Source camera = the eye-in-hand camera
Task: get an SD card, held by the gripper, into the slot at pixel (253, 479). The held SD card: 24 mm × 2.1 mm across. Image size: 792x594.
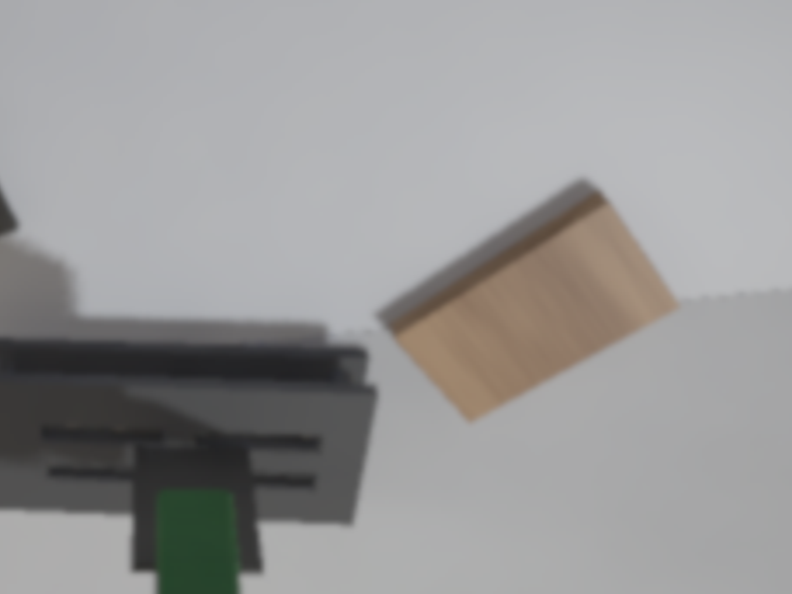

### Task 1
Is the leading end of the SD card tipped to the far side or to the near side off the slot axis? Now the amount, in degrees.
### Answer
2 degrees to the near side

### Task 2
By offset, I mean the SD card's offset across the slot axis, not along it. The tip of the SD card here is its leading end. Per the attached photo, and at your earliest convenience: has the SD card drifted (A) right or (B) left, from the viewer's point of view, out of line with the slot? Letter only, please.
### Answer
B

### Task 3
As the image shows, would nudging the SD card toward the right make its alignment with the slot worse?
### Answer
No

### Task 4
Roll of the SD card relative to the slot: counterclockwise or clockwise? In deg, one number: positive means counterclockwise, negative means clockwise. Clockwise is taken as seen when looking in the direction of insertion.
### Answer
-1

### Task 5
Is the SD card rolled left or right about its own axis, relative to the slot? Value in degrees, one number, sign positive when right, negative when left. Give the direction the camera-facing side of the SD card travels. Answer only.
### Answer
1

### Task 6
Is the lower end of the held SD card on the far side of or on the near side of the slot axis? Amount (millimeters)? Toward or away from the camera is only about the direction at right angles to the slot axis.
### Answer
10.3 mm to the near side

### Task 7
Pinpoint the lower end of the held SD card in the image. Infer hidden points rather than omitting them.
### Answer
(191, 449)

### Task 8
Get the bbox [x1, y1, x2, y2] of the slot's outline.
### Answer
[193, 470, 314, 488]

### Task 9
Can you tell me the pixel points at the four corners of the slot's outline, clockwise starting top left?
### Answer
(193, 470), (314, 475), (312, 488), (193, 483)

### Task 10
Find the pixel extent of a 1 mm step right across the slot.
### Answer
4.7

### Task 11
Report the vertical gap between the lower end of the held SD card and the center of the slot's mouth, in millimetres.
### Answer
2.0

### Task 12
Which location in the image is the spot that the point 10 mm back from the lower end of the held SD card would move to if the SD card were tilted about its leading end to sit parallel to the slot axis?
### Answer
(190, 482)

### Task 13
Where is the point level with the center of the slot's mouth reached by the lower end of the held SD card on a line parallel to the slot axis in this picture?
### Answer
(191, 443)
